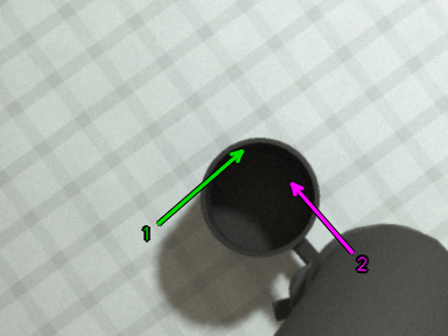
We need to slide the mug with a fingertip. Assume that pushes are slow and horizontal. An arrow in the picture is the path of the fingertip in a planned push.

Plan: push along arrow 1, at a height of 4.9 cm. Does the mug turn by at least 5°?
Yes.
